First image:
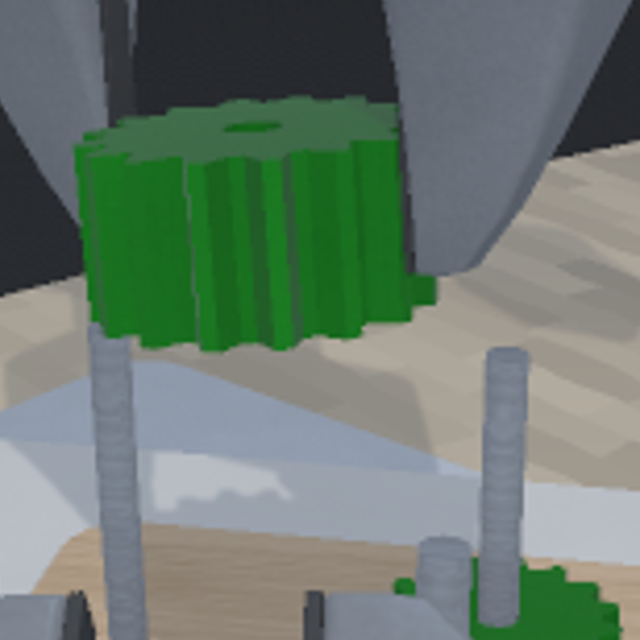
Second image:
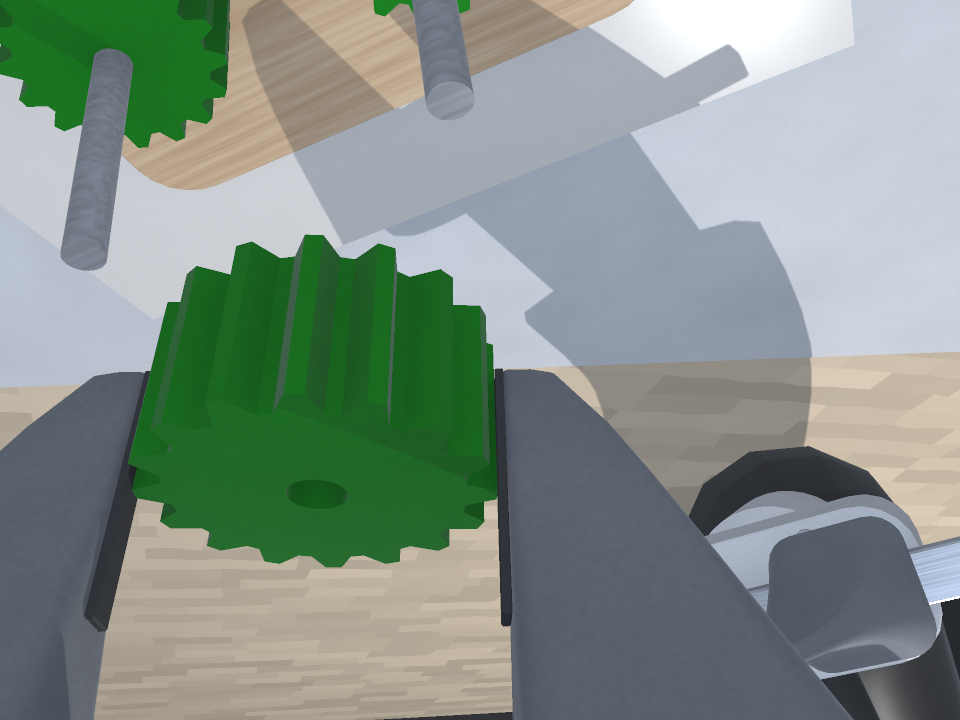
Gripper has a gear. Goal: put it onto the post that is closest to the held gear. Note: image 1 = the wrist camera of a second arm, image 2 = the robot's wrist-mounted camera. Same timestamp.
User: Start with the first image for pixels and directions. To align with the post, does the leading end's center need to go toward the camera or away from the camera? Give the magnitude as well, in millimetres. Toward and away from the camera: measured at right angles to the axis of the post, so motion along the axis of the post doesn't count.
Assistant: toward, 1.7 mm
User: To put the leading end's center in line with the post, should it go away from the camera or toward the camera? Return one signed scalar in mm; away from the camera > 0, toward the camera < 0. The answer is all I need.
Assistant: -1.7
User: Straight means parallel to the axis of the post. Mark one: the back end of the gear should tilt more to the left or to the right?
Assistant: right
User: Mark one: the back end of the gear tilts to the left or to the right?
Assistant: left
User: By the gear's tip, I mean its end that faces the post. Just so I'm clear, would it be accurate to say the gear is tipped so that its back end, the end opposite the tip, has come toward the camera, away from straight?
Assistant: No
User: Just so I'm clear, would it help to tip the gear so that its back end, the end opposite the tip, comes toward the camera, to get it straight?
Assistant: Yes
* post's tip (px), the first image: [444, 548]
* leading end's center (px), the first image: [265, 301]
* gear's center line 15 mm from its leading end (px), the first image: [255, 171]
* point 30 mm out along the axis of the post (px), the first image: [449, 312]
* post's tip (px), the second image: [450, 101]
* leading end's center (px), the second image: [331, 347]
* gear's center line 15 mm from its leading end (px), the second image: [321, 455]
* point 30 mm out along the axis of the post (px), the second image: [477, 277]
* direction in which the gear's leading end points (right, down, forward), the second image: [-0.02, -0.81, 0.59]
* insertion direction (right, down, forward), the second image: [-0.12, -0.83, 0.55]
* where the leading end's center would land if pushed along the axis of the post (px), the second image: [324, 168]
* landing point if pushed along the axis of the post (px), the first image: [270, 542]
